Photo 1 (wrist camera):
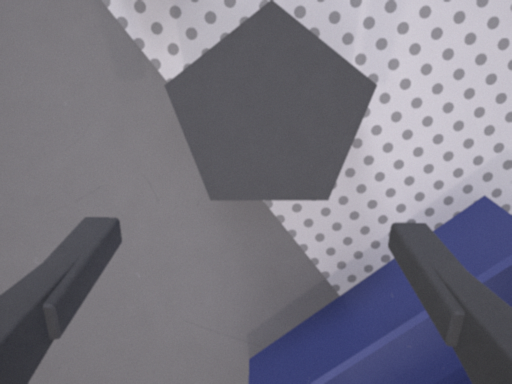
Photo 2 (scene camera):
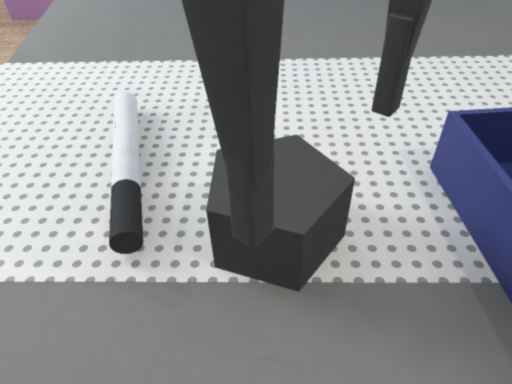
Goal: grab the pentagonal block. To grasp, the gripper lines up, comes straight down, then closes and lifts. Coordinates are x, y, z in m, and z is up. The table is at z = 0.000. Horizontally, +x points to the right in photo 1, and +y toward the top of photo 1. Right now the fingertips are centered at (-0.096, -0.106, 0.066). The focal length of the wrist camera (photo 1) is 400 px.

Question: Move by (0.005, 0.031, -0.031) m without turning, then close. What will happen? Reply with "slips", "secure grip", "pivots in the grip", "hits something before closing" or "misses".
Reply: secure grip

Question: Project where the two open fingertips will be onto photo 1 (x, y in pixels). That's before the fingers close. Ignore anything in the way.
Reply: (153, 108) and (387, 113)
